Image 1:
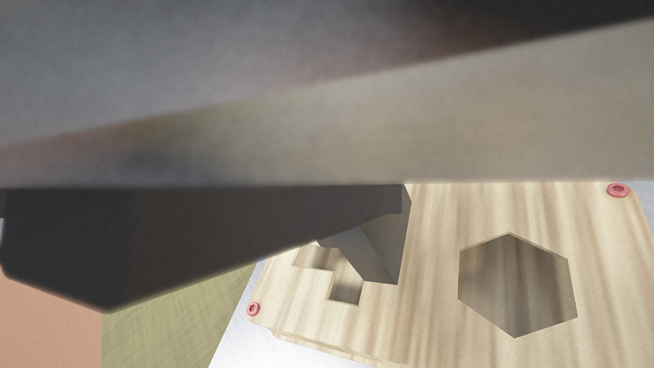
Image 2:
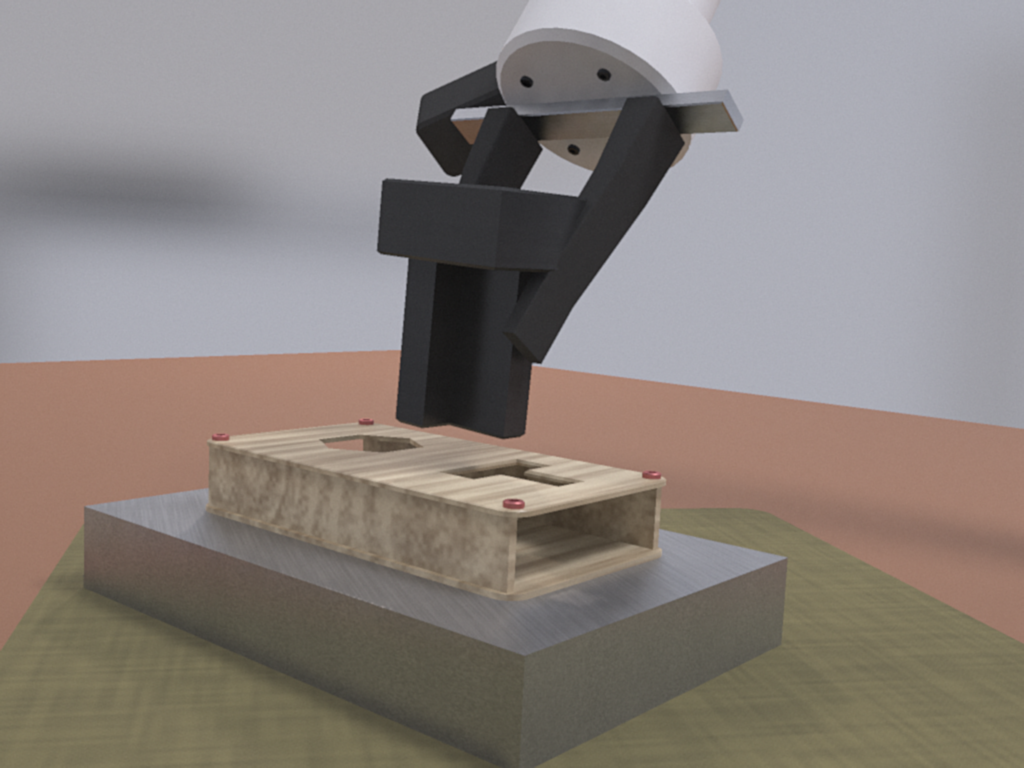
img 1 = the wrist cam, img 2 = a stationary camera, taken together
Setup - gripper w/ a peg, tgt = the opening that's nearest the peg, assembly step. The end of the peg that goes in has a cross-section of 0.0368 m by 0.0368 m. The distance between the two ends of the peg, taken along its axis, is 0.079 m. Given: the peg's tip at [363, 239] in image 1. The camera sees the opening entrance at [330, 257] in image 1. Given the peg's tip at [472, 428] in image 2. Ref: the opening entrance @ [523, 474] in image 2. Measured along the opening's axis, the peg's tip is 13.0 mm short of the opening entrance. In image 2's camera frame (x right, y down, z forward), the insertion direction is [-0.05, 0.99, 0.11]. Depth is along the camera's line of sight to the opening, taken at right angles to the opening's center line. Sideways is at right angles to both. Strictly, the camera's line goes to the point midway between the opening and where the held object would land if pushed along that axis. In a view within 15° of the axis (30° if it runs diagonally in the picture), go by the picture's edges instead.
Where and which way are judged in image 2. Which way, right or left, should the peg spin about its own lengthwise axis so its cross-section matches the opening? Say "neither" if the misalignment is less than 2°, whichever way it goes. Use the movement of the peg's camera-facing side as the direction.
neither
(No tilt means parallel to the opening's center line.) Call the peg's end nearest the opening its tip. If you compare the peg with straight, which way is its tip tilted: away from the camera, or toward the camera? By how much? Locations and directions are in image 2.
Away from the camera, 2 degrees
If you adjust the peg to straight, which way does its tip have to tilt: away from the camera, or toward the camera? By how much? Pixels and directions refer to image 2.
Toward the camera, 2 degrees
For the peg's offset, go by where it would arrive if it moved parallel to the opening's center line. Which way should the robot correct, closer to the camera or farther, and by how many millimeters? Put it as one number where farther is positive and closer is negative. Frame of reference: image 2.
-10 mm
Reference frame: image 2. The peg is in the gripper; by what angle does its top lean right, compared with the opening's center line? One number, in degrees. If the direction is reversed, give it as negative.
3
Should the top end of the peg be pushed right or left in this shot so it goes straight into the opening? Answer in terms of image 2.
Left.
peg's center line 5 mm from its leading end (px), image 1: [358, 233]
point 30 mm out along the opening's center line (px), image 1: [303, 222]
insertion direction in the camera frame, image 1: [0.37, 0.64, 0.67]
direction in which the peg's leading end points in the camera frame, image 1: [0.43, 0.64, 0.64]
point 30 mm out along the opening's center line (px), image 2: [528, 383]
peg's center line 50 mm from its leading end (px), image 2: [486, 279]
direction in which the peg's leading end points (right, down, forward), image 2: [-0.10, 0.98, 0.15]
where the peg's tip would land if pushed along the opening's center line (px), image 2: [471, 466]
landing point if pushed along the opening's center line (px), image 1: [371, 254]
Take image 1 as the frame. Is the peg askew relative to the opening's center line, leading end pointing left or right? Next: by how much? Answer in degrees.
right, 3°
